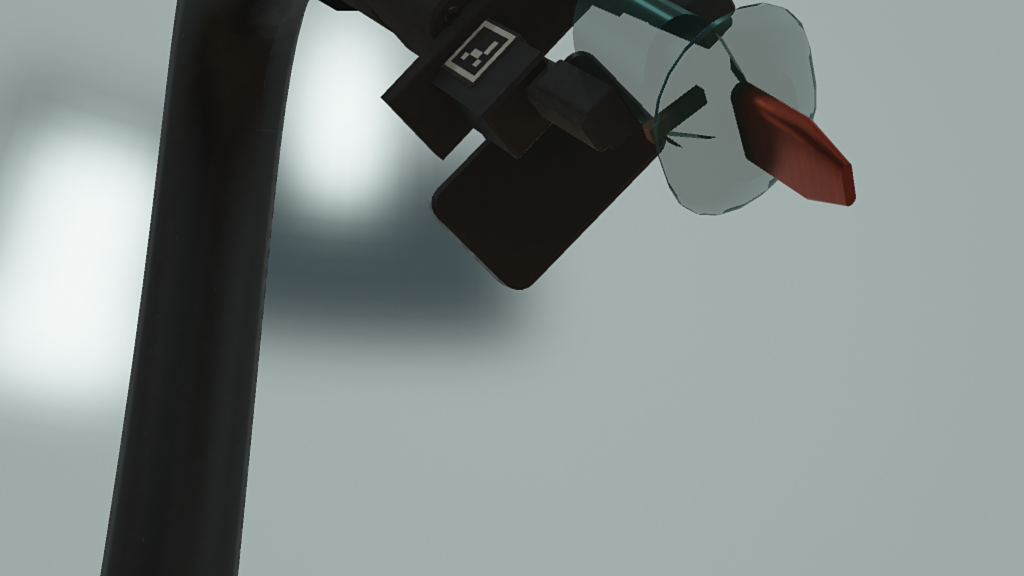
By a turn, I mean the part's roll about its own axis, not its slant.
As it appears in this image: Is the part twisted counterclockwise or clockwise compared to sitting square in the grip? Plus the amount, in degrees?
Clockwise, 10°
